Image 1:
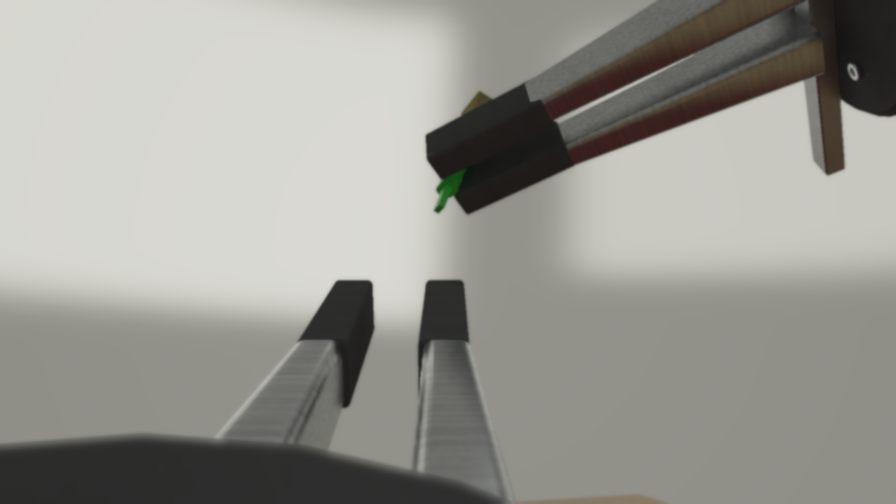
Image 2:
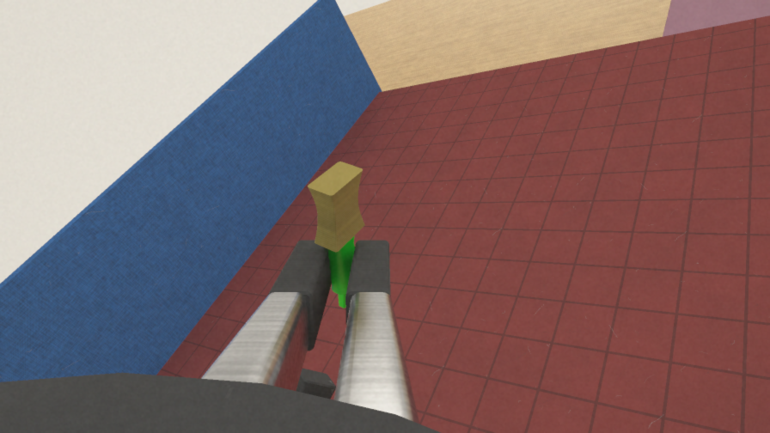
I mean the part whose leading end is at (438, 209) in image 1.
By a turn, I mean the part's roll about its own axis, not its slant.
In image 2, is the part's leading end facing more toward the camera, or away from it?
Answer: away
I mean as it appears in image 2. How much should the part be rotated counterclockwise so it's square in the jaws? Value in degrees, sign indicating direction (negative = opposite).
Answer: 31.6
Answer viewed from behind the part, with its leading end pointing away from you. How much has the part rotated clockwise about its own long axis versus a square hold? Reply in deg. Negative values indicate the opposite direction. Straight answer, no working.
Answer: 31.6
